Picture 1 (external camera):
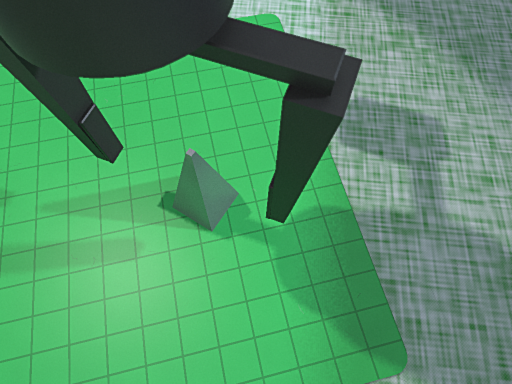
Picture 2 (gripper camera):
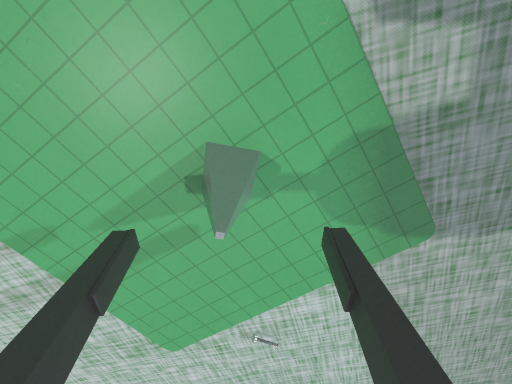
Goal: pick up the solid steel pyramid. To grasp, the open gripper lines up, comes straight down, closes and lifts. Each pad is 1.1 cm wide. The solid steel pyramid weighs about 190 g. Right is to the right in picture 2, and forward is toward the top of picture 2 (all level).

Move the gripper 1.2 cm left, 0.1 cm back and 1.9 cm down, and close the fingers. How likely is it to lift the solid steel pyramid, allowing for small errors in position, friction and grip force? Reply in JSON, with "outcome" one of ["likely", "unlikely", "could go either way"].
{"outcome": "could go either way"}

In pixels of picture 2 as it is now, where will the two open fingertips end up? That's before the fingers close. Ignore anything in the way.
(128, 215) and (292, 214)

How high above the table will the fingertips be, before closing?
3.2 cm

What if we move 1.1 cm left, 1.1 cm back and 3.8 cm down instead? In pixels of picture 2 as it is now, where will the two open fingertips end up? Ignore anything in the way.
(147, 211) and (288, 209)

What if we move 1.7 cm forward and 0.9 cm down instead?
(136, 196) and (322, 194)

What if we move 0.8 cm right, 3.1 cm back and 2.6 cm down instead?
(178, 248) and (319, 246)

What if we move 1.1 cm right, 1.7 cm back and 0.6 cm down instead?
(170, 254) and (336, 252)

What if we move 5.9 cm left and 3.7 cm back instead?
(41, 293) and (203, 290)

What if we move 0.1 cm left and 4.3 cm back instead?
(153, 299) and (310, 297)
